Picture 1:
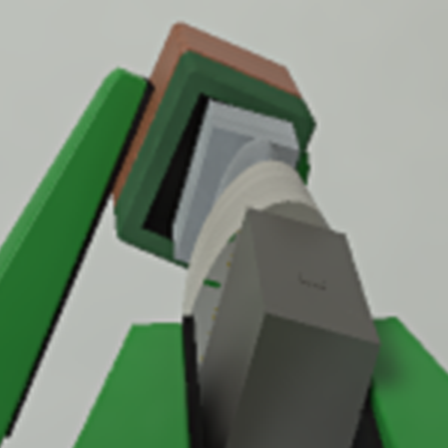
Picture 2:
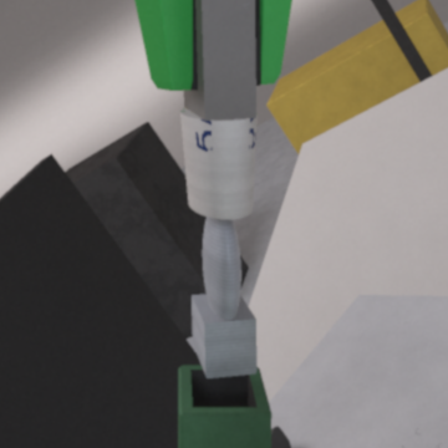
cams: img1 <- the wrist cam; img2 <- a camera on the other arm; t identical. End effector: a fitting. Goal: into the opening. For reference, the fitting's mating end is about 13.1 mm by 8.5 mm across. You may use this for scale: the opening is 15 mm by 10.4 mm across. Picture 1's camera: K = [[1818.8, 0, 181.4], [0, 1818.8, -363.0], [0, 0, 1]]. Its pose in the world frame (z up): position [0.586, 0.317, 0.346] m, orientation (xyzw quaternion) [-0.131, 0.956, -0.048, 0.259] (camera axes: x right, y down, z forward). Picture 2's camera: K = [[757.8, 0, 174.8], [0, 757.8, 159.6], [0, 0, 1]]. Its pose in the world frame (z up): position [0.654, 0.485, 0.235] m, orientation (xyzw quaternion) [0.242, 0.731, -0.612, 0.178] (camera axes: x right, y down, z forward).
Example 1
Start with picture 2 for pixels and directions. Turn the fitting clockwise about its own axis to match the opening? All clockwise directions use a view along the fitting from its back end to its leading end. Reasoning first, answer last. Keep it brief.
Across its leading end, its midline runs from [200, 362] to [246, 357]
Matched to the opening, that would run from [200, 360] to [247, 359]
So it's rolled about 8° counterclockwise
=> Yes

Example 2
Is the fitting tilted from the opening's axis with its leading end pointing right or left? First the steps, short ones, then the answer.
Leading end at [223, 359]
50 mm back along its center line: [216, 67]
If it were straight, that would be at [226, 66]
The difference has a component of 9.6 px left
At about 6.2 px/mm, that's 9.6 / 6.2 = 1.5 mm
Its back end leans asin(1.5 / 50) = 2° that way, so its leading end points right
=> Right

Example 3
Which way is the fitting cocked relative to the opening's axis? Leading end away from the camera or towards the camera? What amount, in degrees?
2° away

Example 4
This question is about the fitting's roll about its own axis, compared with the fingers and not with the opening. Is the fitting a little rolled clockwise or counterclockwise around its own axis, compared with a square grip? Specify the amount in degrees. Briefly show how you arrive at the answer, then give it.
Across its leading end, its midline runs from [200, 362] to [246, 357]
Square in the fingers, that would run from [202, 365] to [244, 355]
So it's rolled about 17° clockwise
=> 17° clockwise

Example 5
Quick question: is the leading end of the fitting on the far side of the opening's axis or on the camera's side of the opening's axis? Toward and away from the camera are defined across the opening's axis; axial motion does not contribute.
Far side

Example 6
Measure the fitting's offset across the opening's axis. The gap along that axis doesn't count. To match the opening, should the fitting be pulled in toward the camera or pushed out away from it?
Pulled in
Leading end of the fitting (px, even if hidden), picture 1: [232, 172]
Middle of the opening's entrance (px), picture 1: [216, 179]
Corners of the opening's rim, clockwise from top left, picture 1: [200, 92], [292, 131], [233, 266], [140, 227]
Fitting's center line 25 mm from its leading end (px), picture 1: [246, 263]
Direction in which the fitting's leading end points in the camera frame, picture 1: [-0.02, -0.02, 1.00]
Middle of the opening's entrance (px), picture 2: [222, 387]
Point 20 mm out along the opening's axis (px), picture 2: [223, 272]
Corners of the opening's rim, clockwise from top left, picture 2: [190, 369], [248, 369], [257, 407], [192, 407]
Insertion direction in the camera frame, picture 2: [0.00, 0.99, 0.13]
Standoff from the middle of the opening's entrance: 4.0 mm
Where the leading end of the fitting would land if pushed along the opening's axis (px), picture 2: [223, 381]
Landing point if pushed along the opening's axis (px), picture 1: [228, 161]

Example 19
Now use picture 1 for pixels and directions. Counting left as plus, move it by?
1.7 mm

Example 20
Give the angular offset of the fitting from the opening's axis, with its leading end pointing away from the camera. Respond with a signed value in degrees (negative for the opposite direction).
0

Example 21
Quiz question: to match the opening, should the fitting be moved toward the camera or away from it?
Away from it

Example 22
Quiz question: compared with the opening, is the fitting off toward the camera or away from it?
Toward it
